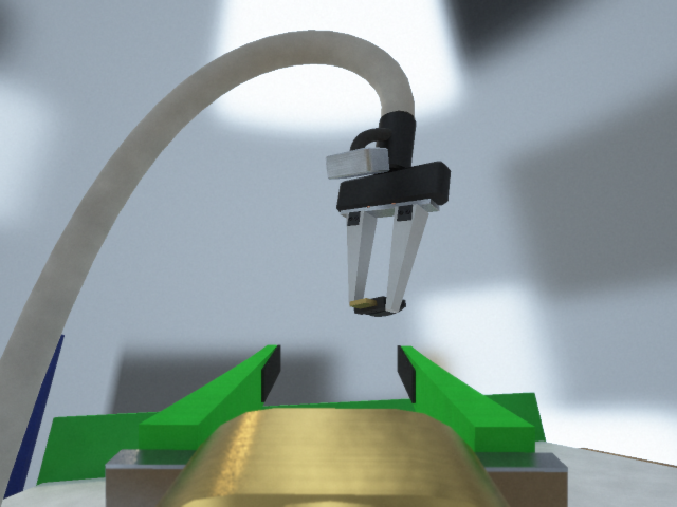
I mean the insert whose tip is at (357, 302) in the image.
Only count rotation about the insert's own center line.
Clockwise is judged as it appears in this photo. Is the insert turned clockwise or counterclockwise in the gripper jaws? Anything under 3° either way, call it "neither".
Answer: Counterclockwise

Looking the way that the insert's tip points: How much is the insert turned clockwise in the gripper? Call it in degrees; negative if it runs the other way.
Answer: +15

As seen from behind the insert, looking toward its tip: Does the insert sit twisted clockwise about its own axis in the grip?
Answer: Yes

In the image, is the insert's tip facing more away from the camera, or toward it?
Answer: Toward
